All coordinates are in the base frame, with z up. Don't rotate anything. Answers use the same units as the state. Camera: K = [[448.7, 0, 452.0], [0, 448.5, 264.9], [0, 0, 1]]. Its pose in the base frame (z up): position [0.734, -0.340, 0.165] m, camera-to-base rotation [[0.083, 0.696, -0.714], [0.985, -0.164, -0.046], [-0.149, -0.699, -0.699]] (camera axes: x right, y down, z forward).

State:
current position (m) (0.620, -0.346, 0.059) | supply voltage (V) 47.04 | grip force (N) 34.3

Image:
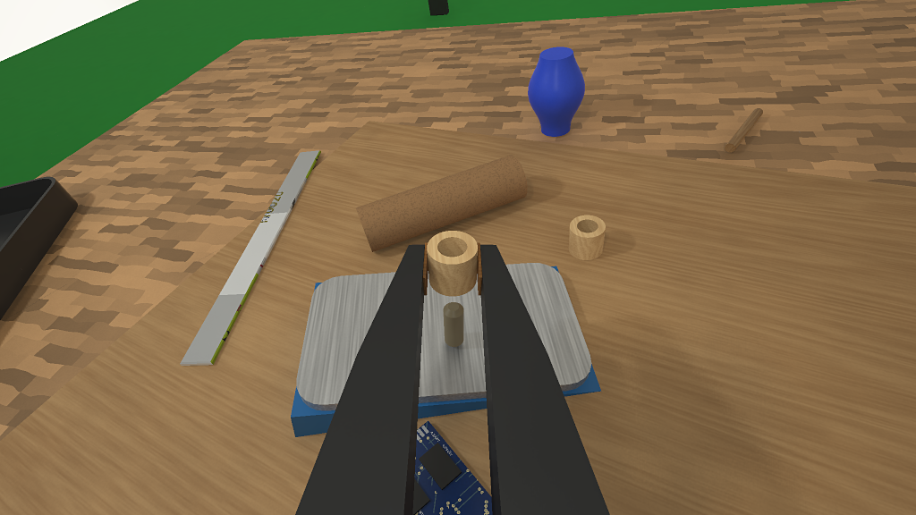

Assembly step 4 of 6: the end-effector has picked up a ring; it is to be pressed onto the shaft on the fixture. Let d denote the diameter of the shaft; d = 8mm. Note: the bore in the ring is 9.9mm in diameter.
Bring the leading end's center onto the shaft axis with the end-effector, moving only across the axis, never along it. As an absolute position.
(0.619, -0.346, 0.059)
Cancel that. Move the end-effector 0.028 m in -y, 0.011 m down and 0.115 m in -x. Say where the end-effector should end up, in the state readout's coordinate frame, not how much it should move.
(0.505, -0.374, 0.048)
